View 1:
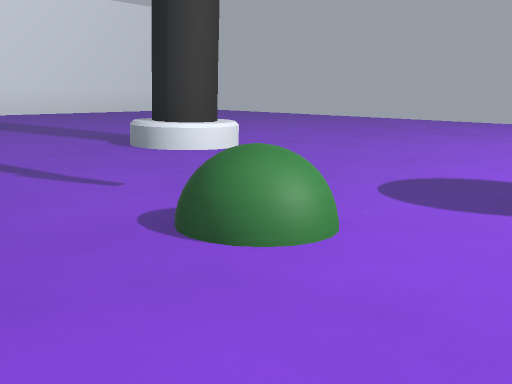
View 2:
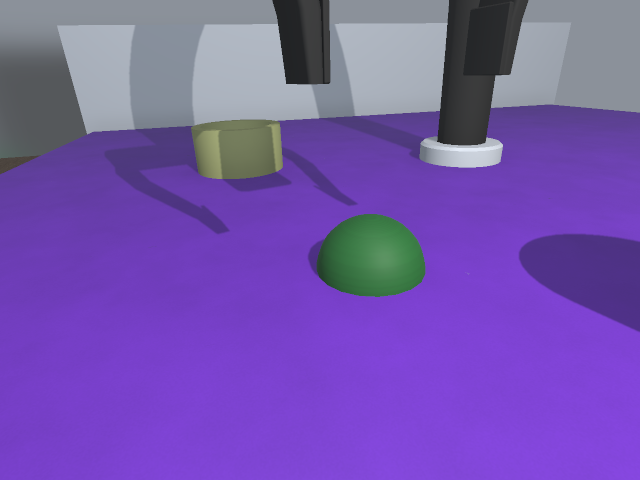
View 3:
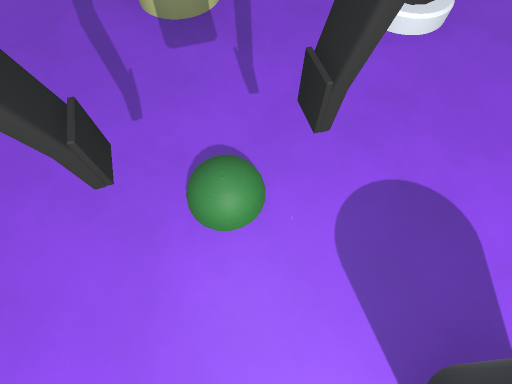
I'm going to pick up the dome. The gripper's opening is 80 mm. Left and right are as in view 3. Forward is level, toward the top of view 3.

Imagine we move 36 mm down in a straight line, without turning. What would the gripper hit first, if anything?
Nothing
